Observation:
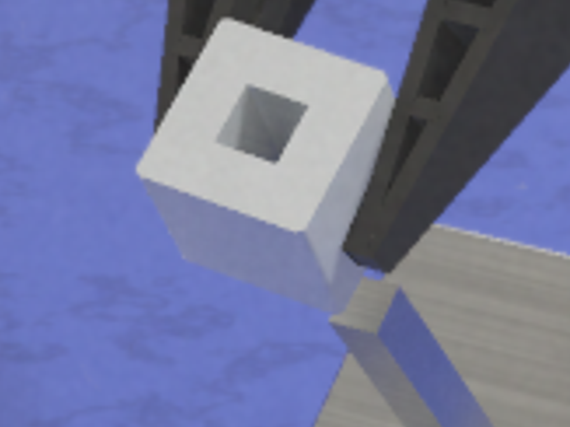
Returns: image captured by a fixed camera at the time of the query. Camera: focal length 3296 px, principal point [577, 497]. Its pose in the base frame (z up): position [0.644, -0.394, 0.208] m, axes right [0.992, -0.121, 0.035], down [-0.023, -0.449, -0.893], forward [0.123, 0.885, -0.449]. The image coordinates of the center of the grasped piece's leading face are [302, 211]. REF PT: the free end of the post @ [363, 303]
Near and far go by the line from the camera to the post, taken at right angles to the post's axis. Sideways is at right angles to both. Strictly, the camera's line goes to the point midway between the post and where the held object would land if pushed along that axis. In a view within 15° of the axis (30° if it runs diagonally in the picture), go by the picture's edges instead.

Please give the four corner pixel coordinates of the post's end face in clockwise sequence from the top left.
[350, 273], [399, 285], [376, 333], [327, 321]

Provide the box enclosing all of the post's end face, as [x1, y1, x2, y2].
[327, 273, 399, 333]

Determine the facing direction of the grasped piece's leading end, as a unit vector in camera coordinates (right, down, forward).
[0.15, 0.40, 0.90]

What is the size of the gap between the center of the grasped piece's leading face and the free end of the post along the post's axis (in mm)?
23.8

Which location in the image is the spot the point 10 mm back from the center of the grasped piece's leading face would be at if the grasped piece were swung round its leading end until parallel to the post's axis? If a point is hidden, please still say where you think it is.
[266, 160]

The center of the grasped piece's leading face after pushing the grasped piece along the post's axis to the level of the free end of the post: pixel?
[380, 324]

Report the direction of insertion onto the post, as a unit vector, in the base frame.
[0.37, 0.53, -0.76]

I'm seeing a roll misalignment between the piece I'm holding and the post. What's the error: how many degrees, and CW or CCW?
2.7° CW

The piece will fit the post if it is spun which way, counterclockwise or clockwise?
counterclockwise

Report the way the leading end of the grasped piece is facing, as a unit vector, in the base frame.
[0.25, 0.60, -0.76]

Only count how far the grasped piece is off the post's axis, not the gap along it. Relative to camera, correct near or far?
Far

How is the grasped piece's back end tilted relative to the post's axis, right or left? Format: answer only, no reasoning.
Right

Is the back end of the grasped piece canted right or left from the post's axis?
Right

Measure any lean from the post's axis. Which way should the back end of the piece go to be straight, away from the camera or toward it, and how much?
Away from the camera, 6.2 degrees.

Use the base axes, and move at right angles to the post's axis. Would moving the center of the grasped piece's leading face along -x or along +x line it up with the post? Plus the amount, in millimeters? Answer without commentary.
1.6 mm -x
